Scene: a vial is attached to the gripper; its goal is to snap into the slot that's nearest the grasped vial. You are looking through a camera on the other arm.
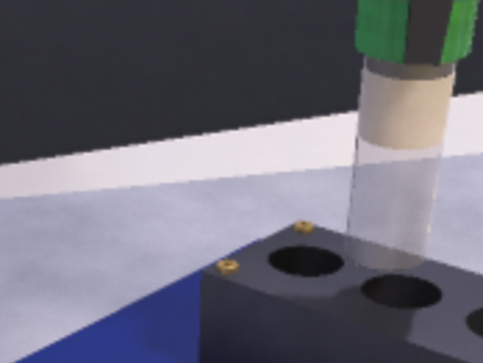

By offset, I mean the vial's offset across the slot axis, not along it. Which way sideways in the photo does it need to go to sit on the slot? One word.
right
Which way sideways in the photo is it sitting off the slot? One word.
left
